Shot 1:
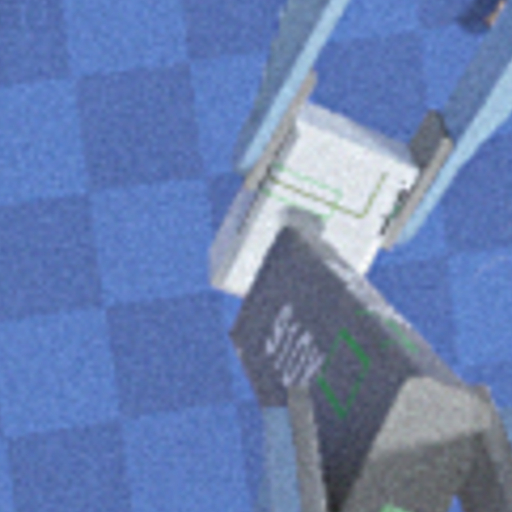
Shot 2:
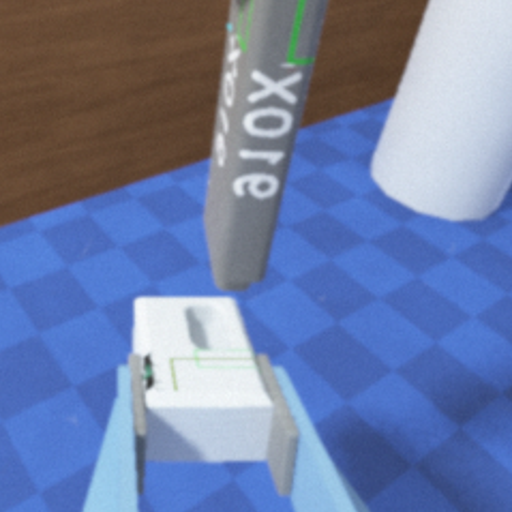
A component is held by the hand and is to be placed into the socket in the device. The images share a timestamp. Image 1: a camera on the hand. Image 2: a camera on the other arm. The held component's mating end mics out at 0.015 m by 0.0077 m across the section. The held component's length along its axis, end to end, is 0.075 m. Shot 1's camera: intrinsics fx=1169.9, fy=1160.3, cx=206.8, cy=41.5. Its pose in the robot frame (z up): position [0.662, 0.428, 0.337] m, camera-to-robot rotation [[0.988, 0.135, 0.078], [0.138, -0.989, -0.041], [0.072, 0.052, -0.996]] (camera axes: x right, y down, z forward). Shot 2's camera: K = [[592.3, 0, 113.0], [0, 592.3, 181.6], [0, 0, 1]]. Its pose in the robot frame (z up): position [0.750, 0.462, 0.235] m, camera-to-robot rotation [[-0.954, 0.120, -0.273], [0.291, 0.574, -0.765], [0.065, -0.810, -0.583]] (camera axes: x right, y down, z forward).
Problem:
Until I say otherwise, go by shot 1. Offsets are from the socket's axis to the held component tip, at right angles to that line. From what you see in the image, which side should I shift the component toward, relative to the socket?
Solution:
The right

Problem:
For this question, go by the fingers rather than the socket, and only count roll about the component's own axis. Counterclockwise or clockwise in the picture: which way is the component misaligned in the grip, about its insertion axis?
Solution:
clockwise

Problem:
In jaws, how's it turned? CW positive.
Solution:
+26°

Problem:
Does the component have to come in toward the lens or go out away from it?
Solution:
out

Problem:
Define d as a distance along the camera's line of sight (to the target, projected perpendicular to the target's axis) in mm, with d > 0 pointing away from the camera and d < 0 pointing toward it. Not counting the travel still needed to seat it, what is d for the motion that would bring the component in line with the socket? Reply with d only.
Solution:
1.5

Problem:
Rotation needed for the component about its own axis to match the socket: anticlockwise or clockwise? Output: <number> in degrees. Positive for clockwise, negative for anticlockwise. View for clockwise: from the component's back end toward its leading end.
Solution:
-2

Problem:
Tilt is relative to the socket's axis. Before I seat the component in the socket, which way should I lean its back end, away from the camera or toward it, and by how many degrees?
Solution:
Away from the camera, by 10 degrees.

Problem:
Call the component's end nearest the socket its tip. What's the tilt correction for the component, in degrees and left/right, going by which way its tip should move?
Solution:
8° right

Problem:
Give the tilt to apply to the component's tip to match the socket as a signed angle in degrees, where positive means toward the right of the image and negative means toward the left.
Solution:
+8°
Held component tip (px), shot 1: [274, 283]
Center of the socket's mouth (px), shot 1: [285, 249]
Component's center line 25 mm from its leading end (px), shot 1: [306, 330]
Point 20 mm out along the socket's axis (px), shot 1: [296, 303]
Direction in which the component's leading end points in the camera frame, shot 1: [-0.12, -0.07, 0.99]
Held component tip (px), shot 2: [228, 267]
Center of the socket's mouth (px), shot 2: [208, 325]
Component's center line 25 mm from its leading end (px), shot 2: [245, 171]
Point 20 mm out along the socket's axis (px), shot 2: [216, 247]
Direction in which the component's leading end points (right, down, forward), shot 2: [-0.01, 0.81, 0.59]
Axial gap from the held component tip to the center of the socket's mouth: 1.49 cm
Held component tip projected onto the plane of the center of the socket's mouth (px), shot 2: [222, 324]
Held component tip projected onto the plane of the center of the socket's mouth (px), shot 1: [268, 244]

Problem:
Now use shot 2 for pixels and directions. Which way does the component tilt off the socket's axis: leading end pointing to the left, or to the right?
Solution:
Left

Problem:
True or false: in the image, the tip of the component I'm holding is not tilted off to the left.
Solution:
False

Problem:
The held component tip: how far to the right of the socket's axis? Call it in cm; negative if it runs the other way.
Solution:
0.31

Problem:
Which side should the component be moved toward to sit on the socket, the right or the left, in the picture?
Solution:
left

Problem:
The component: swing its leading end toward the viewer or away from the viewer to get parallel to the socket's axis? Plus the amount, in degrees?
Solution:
12 deg toward
